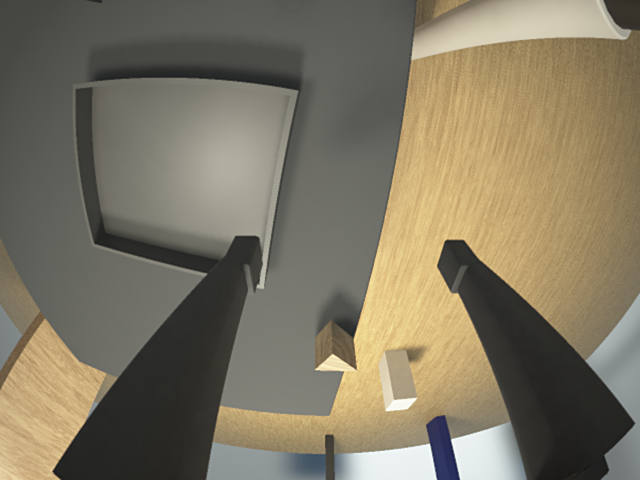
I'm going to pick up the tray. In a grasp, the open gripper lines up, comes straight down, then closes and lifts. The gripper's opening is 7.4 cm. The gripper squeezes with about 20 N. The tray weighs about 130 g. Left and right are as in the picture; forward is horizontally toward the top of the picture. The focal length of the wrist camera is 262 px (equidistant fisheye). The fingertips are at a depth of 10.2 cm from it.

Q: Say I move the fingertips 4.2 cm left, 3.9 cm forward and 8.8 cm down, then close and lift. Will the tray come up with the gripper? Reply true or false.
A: true

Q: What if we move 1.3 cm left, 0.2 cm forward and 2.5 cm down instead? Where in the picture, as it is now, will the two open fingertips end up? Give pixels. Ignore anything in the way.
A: [245, 218] and [398, 221]

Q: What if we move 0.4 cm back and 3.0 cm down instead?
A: [273, 223] and [417, 226]

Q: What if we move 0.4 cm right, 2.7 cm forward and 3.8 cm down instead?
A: [280, 159] and [429, 166]

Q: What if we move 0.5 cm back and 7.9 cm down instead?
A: [285, 189] and [394, 193]
